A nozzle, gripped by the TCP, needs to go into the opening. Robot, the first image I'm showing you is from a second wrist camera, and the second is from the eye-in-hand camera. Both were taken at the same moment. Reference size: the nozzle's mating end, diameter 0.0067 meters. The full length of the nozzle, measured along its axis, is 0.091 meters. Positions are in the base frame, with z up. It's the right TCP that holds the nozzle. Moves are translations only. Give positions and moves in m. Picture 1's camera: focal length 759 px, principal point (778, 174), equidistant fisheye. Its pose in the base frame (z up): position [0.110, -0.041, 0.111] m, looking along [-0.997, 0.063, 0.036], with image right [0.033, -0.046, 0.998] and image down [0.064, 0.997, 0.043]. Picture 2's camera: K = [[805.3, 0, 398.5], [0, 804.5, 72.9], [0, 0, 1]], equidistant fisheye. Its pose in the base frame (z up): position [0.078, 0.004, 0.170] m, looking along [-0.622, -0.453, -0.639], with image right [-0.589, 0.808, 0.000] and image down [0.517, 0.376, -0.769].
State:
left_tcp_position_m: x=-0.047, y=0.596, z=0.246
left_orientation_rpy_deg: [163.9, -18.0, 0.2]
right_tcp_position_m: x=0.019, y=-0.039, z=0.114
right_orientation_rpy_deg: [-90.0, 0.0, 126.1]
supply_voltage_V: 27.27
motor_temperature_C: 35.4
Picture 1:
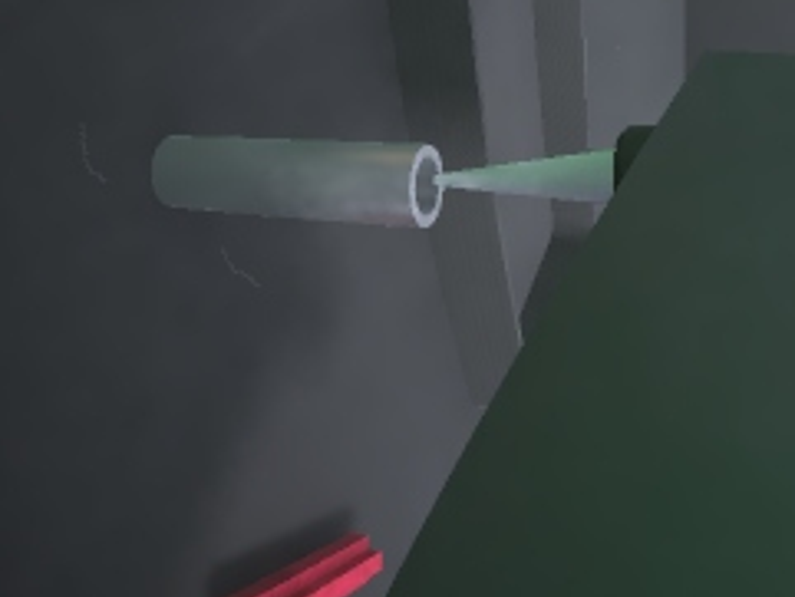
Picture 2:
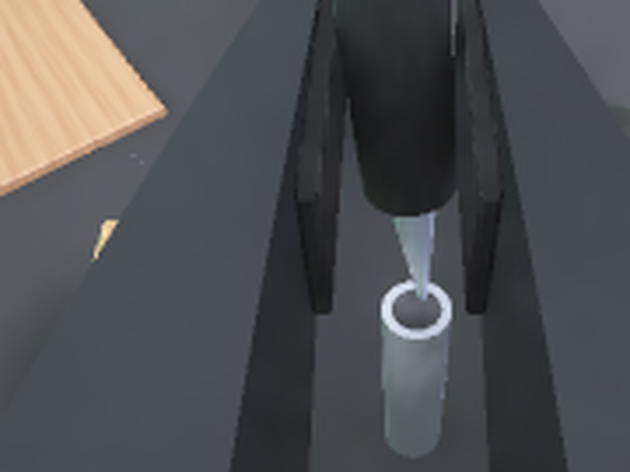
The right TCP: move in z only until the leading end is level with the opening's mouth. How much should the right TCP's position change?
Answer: x=0.000, y=0.000, z=0.000

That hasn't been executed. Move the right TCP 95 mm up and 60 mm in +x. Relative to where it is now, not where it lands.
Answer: x=0.060, y=0.000, z=0.095

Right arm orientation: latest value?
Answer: [-90.0, 0.0, 126.1]
